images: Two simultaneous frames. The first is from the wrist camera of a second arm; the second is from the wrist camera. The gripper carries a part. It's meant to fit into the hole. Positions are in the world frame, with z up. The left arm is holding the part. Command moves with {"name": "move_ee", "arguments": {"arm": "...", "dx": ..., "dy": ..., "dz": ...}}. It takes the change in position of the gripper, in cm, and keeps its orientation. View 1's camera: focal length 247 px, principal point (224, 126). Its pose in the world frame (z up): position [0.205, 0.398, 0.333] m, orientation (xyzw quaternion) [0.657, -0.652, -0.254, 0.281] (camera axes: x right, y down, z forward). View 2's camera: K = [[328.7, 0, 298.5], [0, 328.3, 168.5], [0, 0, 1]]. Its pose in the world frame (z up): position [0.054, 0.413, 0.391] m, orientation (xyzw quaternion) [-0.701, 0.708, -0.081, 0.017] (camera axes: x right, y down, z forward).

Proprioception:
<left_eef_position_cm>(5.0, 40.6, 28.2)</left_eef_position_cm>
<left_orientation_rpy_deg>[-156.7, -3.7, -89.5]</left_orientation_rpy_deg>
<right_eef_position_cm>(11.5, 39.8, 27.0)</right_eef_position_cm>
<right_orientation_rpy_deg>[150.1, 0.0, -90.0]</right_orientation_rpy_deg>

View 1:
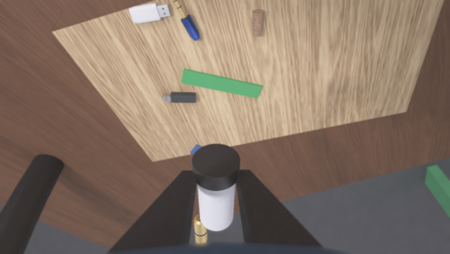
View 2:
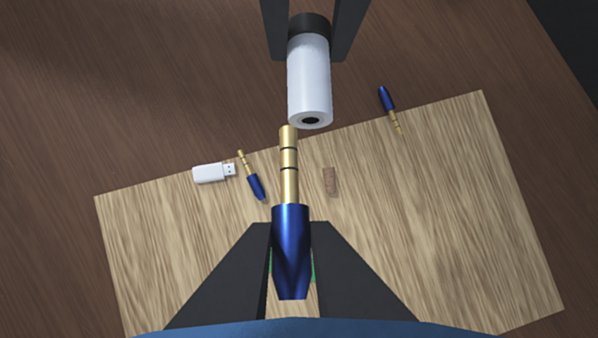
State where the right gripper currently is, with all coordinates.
(11.5, 39.8, 27.0)

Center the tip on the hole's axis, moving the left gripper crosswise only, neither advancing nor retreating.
{"name": "move_ee", "arguments": {"arm": "left", "dx": 0.0, "dy": -0.8, "dz": 0.1}}
